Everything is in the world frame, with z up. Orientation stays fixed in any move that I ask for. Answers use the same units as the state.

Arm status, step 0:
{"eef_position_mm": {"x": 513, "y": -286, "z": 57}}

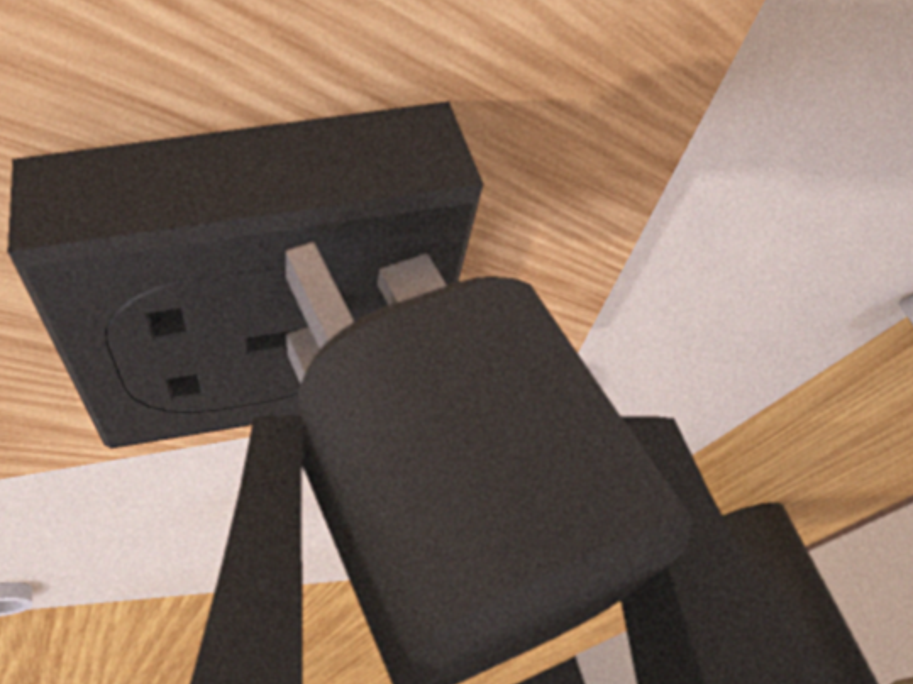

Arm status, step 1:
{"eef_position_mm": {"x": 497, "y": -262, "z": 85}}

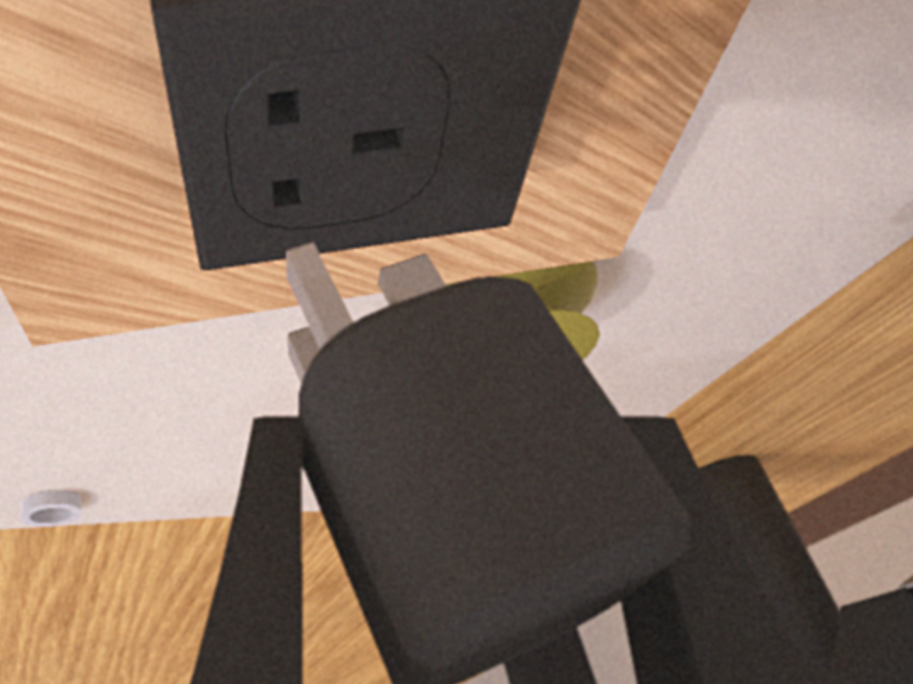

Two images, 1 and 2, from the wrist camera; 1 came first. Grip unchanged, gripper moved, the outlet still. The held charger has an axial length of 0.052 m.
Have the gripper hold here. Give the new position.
{"x": 497, "y": -262, "z": 85}
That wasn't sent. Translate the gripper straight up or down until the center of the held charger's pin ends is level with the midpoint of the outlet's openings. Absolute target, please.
{"x": 497, "y": -262, "z": 53}
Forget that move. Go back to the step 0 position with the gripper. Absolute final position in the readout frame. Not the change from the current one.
{"x": 513, "y": -286, "z": 57}
